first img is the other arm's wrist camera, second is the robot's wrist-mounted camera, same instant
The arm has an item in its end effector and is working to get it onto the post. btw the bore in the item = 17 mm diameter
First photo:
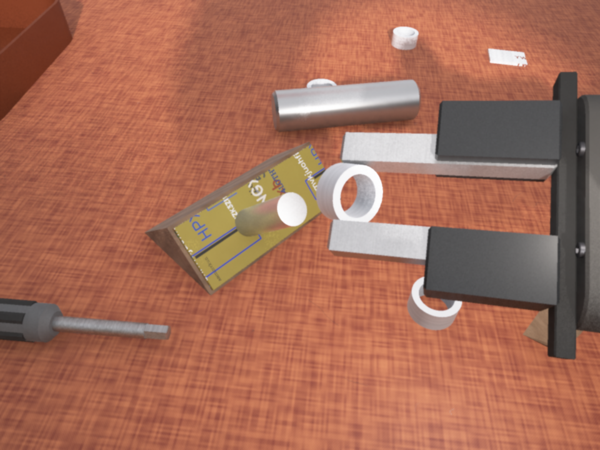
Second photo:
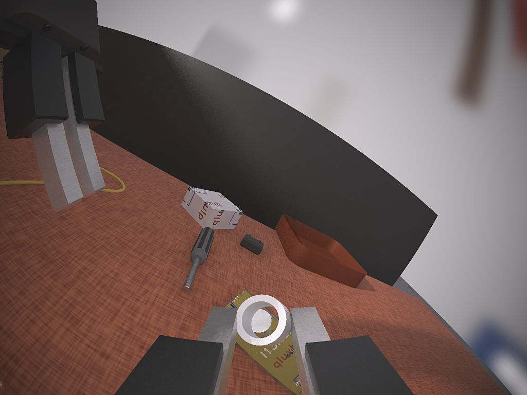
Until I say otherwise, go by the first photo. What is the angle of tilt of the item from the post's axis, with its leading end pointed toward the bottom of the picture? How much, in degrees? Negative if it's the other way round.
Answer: -17.3
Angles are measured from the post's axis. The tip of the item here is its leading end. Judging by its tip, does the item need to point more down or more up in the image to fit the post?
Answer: down
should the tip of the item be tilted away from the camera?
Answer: no
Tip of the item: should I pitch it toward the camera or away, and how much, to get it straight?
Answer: Toward, 5.9°
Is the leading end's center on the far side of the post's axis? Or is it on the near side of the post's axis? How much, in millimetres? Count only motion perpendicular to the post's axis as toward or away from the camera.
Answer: Far side, 8.3 mm
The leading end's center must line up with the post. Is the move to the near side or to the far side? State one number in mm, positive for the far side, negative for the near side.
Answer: -8.3
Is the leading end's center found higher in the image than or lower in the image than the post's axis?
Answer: Higher
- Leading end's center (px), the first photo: (340, 192)
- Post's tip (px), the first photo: (292, 209)
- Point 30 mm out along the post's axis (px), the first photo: (331, 197)
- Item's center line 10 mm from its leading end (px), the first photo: (355, 195)
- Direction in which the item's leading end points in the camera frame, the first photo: [-0.50, -0.19, 0.84]
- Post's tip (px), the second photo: (258, 320)
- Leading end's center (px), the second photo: (267, 322)
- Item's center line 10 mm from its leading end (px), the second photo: (261, 320)
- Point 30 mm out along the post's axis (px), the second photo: (257, 307)
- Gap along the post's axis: 25.3 mm
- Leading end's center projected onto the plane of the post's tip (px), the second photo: (267, 331)
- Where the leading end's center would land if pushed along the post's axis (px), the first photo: (306, 202)
